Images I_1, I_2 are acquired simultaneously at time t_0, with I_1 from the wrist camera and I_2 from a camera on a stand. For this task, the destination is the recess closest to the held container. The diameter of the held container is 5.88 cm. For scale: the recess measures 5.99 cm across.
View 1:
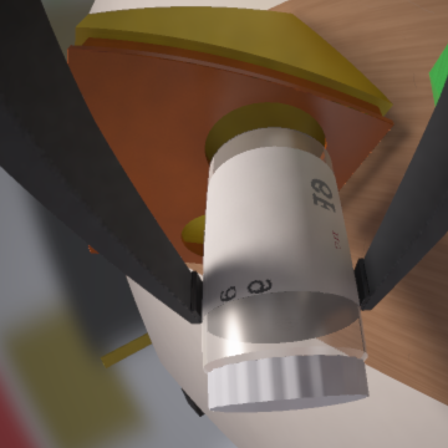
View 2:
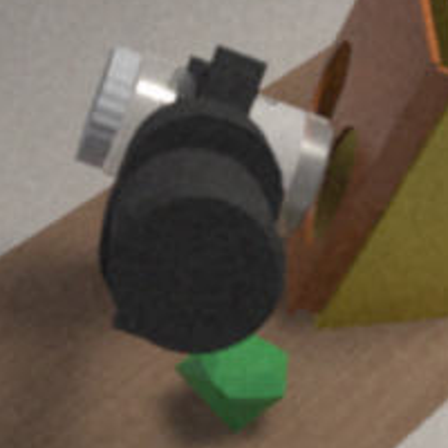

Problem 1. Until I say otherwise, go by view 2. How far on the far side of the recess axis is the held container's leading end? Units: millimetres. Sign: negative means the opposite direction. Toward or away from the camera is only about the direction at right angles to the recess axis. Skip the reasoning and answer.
4.6

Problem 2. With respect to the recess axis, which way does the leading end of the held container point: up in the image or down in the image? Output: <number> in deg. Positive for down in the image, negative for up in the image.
0.0

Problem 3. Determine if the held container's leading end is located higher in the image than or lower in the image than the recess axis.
lower
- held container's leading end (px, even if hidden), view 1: (270, 171)
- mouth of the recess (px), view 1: (265, 151)
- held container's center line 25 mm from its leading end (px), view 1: (273, 212)
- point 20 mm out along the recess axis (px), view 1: (267, 181)
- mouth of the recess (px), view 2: (330, 184)
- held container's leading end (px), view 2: (307, 178)
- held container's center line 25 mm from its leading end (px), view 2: (259, 161)
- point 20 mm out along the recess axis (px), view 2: (291, 170)
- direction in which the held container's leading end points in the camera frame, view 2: [0.93, 0.32, 0.19]
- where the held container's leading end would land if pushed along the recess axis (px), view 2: (327, 185)
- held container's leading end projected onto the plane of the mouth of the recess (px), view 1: (270, 157)
